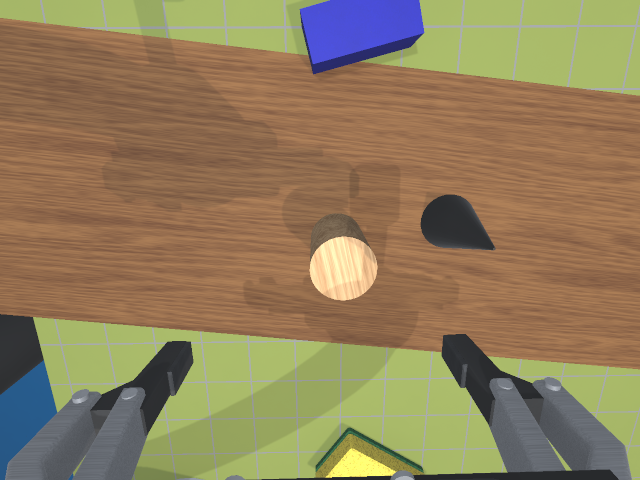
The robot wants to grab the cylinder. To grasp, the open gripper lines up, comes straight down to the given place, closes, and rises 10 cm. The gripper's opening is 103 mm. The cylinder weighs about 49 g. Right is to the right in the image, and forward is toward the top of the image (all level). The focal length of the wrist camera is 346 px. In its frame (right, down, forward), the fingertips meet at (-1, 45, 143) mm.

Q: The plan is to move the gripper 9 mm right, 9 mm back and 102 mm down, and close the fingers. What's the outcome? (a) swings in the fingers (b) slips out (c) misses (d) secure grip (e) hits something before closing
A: b

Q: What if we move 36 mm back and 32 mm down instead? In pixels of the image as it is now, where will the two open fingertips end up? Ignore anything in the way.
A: (220, 376) and (414, 371)

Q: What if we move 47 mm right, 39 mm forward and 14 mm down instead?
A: (306, 250) and (549, 245)

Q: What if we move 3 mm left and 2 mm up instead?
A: (182, 354) and (435, 347)

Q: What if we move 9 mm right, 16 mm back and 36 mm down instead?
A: (235, 338) and (431, 333)

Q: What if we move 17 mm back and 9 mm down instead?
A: (203, 372) and (431, 366)

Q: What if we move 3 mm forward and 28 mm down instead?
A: (211, 312) and (422, 307)

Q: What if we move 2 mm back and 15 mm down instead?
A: (204, 336) and (429, 331)
